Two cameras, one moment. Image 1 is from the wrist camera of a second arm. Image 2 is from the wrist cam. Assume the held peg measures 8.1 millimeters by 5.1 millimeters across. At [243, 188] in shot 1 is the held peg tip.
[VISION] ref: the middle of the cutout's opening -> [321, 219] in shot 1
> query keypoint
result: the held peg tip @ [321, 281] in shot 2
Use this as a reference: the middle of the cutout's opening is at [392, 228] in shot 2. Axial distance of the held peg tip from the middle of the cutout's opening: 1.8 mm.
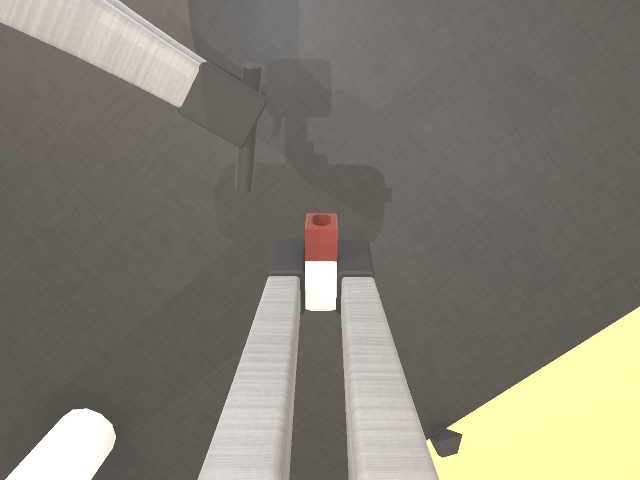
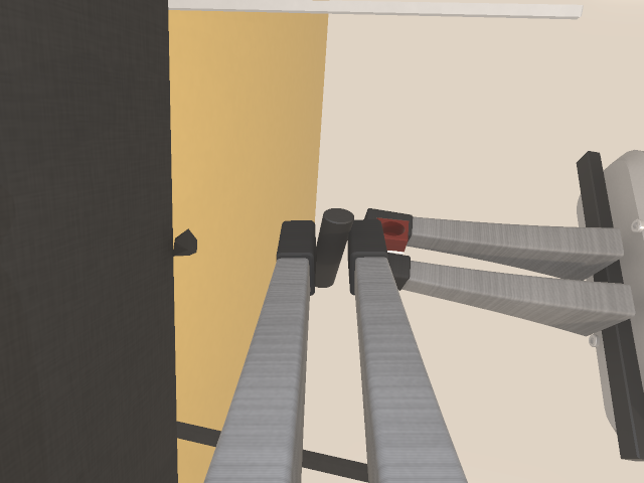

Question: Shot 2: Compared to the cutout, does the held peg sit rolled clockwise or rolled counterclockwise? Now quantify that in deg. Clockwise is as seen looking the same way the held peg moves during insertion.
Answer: counterclockwise, 8°
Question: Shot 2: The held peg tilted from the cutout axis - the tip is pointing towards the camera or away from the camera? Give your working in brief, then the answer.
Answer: Tip at [321, 281]
30 mm back along its center line: [336, 226]
If it were straight, that would be at [318, 237]
The difference has a component of 14.5 px away from the camera
At about 3.37 px/mm, that's 14.5 / 3.37 = 4.3 mm
Its tail end leans asin(4.3 / 30) = 8° that way, so its tip points towards the camera
Answer: towards
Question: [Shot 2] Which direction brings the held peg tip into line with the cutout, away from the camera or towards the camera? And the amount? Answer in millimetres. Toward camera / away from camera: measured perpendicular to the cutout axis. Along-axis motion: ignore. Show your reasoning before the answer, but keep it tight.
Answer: Shot 2: tip at [321, 281], cutout at [392, 228]
Shot 1: tip at [243, 188], cutout at [321, 219]
Let g be the gap along the axis, d the offset away from shot 2's camera, and s the offset to the right in shot 2
s ≈ -21.4 mm
In shot 2 it looks -21.4 mm out along the axis: 0.49 g + 0.86 d + 0.12 s = -21.4
In shot 1 it looks 9.0 mm out along the axis: 0.94 g - 0.34 s = 9.0
Solving: g = 1.8 mm, d = -22.9 mm
Answer: away, 22.9 mm
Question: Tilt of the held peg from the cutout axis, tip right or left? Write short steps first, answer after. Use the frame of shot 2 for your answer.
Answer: Tip at [321, 281]
30 mm back along its center line: [336, 226]
If it were straight, that would be at [318, 237]
The difference has a component of 15.8 px right
At about 3.81 px/mm, that's 15.8 / 3.81 = 4.1 mm
Its tail end leans asin(4.1 / 30) = 8° that way, so its tip points left
Answer: left
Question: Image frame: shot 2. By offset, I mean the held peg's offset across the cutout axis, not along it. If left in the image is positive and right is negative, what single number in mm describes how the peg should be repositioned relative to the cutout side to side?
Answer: -21.4 mm
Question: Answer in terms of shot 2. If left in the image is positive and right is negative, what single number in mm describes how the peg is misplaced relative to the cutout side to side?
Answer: +21.4 mm
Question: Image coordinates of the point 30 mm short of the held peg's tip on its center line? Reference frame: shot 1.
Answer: [251, 83]
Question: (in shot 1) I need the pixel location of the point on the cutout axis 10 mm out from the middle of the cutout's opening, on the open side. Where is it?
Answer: [321, 181]
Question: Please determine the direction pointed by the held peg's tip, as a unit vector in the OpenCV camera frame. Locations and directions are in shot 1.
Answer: [-0.15, 0.85, 0.51]
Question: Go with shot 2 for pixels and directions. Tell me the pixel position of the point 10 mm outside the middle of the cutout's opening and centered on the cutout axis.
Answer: [395, 213]
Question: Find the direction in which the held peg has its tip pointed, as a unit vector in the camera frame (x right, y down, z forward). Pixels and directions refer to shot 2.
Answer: [-0.13, 0.56, 0.82]
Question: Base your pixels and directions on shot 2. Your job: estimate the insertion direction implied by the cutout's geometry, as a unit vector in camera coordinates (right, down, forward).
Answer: [0.03, 0.46, 0.89]
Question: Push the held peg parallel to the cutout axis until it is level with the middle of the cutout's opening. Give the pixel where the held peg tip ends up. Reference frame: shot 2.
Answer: [321, 283]
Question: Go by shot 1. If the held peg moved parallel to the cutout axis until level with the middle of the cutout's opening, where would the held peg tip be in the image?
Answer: [244, 194]
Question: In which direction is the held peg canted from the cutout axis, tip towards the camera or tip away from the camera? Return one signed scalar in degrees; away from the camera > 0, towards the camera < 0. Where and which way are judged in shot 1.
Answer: +9
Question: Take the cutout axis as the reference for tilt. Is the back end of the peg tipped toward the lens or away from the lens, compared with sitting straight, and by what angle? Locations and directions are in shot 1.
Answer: Toward the lens, 9°
